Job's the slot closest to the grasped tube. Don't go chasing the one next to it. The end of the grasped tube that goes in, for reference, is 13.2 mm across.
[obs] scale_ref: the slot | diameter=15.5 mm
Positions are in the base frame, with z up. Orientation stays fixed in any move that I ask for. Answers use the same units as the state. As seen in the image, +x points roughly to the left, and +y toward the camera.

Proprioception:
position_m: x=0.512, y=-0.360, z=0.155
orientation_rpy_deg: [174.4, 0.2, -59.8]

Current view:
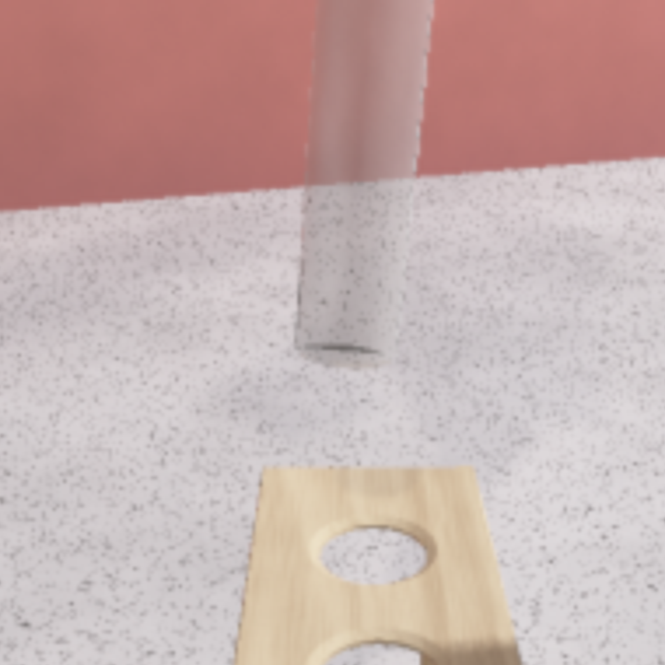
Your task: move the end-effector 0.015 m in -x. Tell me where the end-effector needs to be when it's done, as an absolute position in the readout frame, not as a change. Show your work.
Now at x=0.512, y=-0.360, z=0.155
Move by x=-0.015, y=0.000, z=0.000
x: 0.512 - 0.015 = 0.497
y: -0.360 + 0.000 = -0.360
z: 0.155 + 0.000 = 0.155
Answer: x=0.497, y=-0.360, z=0.155
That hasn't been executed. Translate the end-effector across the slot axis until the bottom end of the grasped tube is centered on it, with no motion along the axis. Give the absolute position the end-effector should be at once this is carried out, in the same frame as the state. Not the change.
x=0.508, y=-0.359, z=0.155
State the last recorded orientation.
[174.4, 0.2, -59.8]
